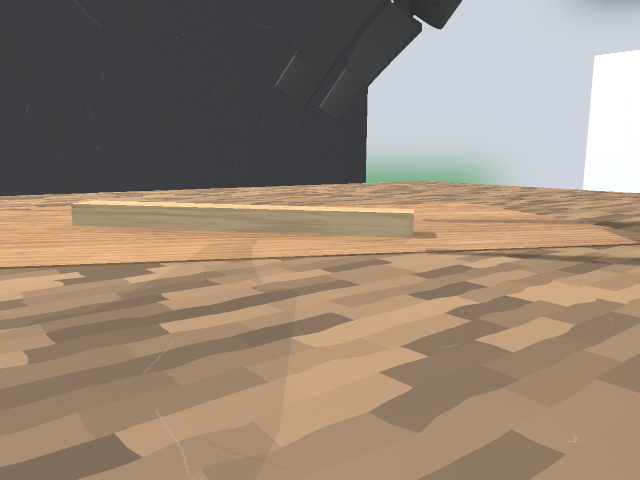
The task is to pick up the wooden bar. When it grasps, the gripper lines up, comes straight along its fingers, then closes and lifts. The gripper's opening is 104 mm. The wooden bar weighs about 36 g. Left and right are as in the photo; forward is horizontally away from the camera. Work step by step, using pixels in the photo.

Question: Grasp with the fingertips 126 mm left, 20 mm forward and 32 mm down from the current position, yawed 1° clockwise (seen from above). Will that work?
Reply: Open fingertips: [46, 165] and [150, 162]
Their height above the table: 37 mm
Way in: clear.
Between the pads: nothing. They close 24 mm short of it.
Answer: No.
